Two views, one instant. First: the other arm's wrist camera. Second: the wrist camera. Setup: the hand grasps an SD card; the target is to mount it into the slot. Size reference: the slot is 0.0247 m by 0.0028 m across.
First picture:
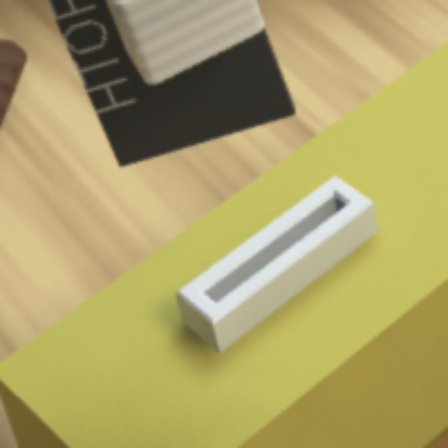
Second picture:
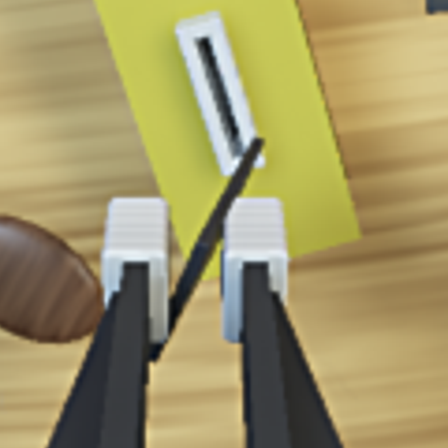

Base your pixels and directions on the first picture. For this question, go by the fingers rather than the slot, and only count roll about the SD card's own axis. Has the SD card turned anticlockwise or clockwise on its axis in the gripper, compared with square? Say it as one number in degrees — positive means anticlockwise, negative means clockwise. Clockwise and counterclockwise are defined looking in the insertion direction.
-20
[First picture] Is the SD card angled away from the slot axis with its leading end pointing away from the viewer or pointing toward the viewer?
toward
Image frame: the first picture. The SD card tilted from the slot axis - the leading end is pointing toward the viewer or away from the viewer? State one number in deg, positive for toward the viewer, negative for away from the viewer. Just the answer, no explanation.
14
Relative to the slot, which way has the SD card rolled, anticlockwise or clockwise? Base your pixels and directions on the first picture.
clockwise
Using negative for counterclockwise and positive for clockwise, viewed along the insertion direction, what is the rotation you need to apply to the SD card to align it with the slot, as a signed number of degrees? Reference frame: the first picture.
-38°
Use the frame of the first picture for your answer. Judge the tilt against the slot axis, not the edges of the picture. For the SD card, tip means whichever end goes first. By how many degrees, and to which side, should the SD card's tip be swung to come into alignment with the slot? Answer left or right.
9 degrees, left
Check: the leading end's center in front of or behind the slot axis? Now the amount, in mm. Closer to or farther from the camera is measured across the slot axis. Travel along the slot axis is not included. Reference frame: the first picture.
3.9 mm in front
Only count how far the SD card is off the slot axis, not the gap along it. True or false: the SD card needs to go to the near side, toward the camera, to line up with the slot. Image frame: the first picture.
False
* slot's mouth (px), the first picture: (276,245)
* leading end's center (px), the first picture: (207,138)
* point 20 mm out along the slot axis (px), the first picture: (255,141)
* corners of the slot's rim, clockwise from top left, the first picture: (202,290), (333,192), (347,202), (215,300)
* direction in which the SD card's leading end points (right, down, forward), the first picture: [0.33, 0.86, 0.39]
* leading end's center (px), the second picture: (234,194)
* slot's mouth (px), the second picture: (221,100)
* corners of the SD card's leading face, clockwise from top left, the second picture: (254,134), (266,140), (215,250), (204,245)
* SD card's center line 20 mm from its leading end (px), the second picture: (199,260)
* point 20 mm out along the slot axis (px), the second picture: (221,142)
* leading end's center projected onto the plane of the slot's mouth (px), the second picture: (232,135)
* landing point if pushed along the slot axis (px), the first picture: (237,274)
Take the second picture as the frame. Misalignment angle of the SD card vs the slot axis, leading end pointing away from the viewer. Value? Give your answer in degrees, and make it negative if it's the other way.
-5
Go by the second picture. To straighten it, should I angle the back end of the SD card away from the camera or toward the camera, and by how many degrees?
Toward the camera, 5 degrees
